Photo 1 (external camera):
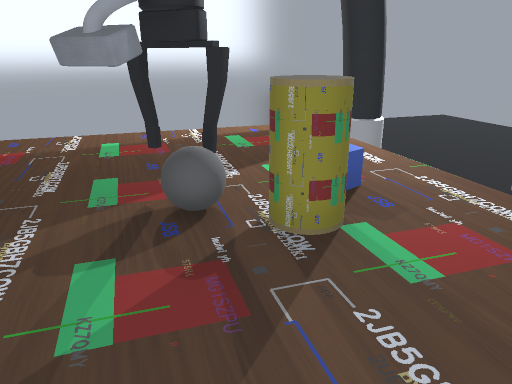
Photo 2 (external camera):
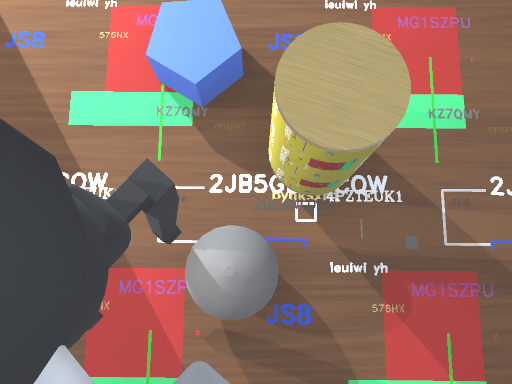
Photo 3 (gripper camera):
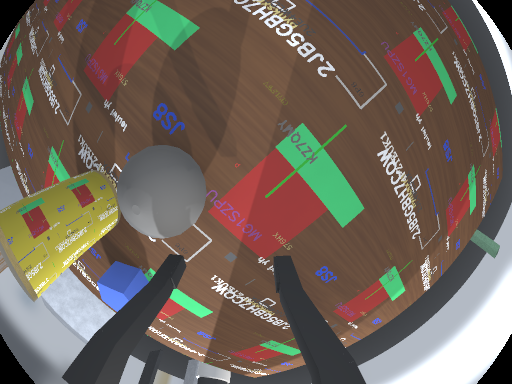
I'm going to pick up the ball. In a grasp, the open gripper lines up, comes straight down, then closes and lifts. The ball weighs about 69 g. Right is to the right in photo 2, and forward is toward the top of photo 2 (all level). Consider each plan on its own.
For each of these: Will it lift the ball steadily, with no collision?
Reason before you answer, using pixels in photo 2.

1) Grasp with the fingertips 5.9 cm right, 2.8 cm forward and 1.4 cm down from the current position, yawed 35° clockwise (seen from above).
Open fingertips: (185, 241) and (271, 221)
Their height above the table: 3.0 cm
Way in: clear.
The fingers overlap it by 2.1 cm from their tips.
They meet a corner or a slope.
That's too steep for friction to hold.
Answer: No.

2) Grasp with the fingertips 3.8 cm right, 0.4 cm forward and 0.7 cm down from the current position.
Open fingertips: (162, 303) and (225, 234)
Their height above the table: 3.7 cm
Way in: a finger hits the ball at (229, 236).
Answer: No.
